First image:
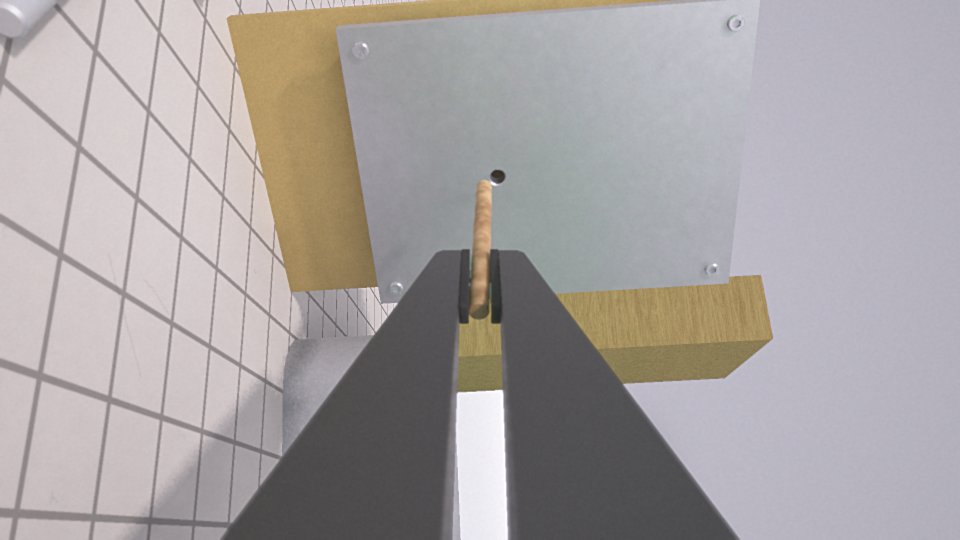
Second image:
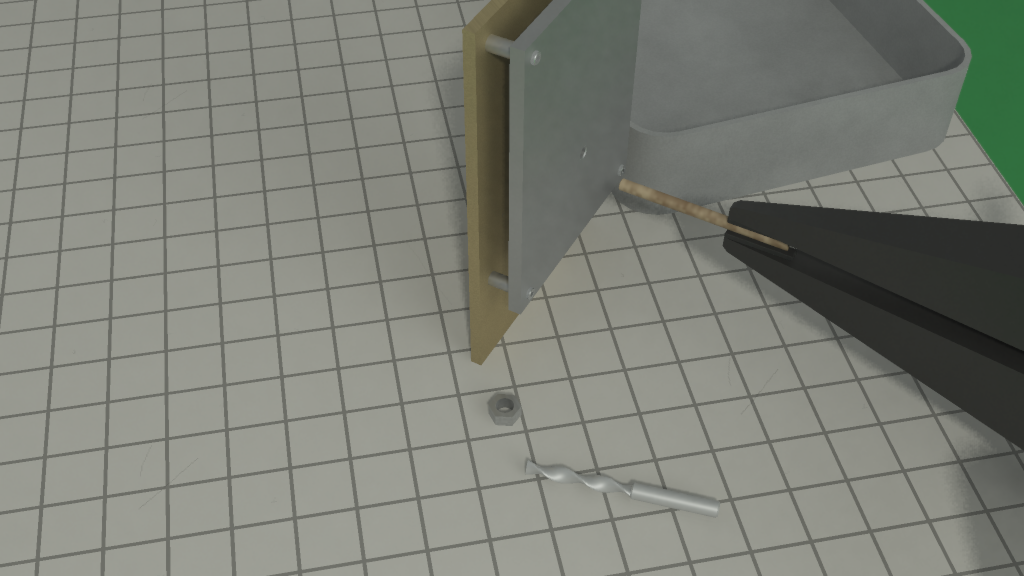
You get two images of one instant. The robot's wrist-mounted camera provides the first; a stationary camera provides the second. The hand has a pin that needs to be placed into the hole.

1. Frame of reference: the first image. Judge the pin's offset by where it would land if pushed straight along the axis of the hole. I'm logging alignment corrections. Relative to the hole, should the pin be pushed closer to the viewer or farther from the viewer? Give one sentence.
It should be pushed farther from the viewer.
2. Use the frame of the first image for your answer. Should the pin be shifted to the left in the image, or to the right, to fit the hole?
It should be shifted to the right.
